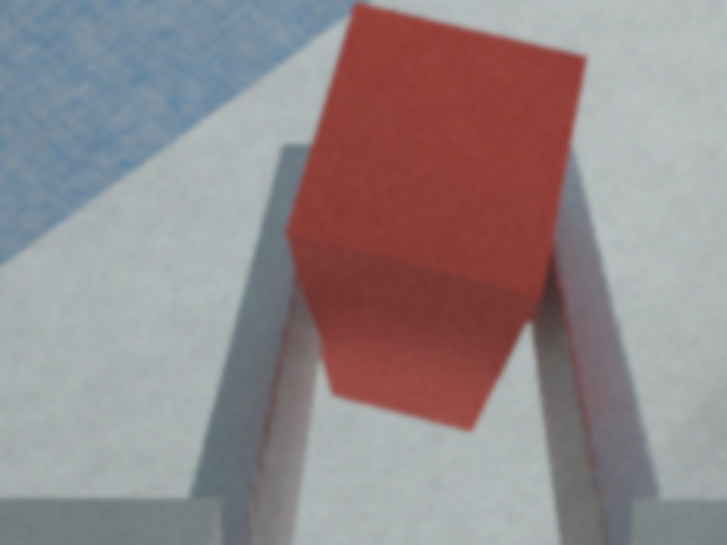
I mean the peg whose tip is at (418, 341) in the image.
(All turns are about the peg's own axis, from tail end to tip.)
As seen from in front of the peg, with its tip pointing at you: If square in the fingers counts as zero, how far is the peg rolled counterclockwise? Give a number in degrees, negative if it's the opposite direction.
13
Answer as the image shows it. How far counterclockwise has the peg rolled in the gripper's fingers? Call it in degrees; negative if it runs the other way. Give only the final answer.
-13
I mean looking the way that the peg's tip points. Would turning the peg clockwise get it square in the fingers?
No
